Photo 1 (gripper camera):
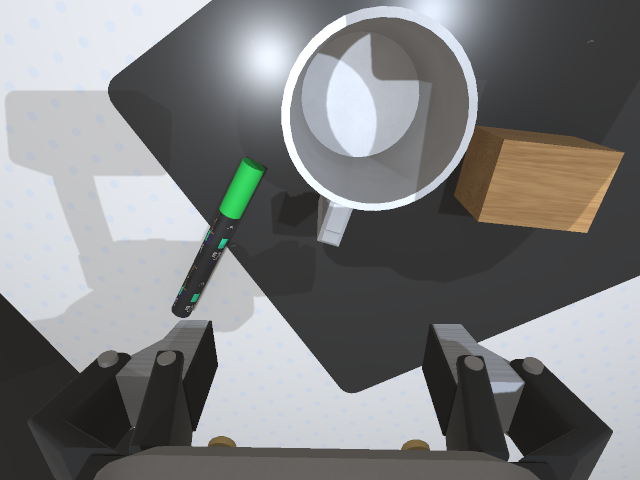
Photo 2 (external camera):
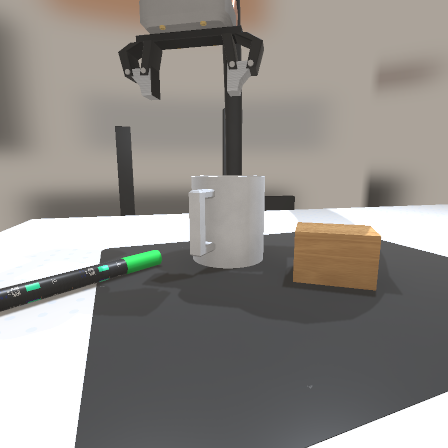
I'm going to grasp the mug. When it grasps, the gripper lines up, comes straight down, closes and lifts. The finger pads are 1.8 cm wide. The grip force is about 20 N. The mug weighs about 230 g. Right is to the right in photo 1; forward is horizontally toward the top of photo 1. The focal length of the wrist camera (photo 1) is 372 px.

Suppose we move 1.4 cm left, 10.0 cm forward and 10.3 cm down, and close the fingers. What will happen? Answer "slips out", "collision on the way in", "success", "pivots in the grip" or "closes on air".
collision on the way in

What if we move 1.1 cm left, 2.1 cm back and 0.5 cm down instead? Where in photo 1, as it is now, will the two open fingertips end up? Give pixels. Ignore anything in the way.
(193, 379) and (381, 382)
